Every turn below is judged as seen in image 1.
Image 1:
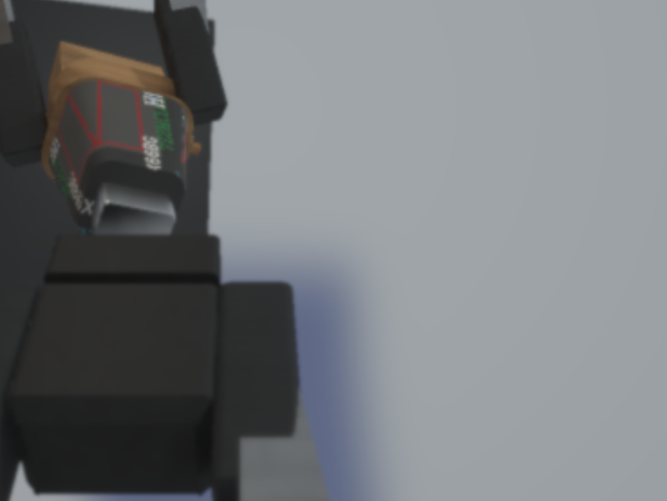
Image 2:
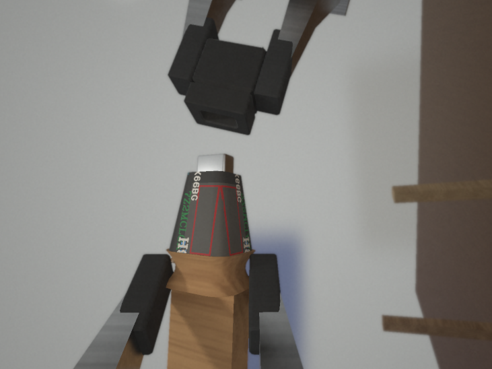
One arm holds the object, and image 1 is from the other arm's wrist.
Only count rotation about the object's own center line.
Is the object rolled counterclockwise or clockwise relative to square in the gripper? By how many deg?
27 deg clockwise
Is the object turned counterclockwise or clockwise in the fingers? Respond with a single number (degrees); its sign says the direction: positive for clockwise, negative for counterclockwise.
+27
